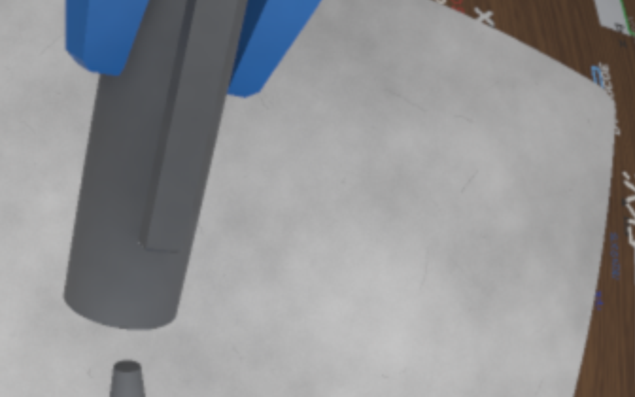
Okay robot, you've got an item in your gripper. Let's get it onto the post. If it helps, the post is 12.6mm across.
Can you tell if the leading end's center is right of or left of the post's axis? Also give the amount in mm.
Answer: 0.9 mm left
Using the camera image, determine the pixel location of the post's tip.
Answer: [127, 366]
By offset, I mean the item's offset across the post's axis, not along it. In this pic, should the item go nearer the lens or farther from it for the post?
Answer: Nearer
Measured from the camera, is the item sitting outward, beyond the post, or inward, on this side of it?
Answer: Outward
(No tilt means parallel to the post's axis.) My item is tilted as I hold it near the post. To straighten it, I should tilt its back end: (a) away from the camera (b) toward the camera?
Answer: a
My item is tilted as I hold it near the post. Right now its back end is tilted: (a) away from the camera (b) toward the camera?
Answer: b
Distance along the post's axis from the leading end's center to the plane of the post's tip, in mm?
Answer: 7.4 mm
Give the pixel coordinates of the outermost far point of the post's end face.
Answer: [127, 360]
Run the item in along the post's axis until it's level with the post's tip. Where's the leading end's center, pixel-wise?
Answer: [120, 354]
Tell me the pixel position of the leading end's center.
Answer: [119, 305]
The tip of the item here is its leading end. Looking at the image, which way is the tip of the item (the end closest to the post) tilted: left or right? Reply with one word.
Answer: left
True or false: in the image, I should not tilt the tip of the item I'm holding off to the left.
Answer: True
